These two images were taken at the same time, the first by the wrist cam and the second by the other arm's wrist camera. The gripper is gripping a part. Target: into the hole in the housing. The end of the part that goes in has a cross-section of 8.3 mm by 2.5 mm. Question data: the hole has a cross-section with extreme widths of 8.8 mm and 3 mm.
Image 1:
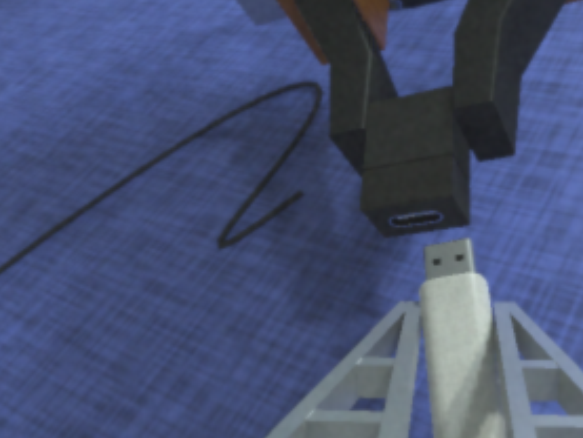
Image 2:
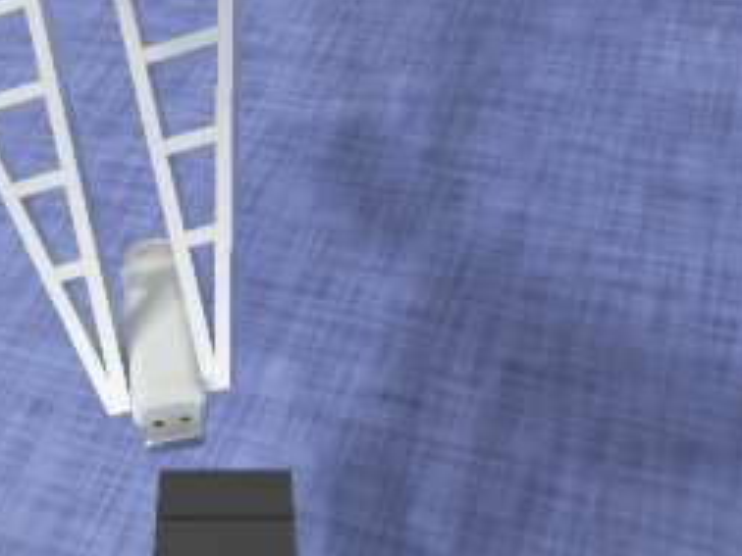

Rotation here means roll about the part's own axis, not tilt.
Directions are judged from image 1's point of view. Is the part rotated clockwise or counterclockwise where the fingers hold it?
Counterclockwise
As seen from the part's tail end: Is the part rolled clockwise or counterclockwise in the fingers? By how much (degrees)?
11° counterclockwise
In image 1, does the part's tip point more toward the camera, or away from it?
Away
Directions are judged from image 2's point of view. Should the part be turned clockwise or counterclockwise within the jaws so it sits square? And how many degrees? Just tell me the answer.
11° counterclockwise
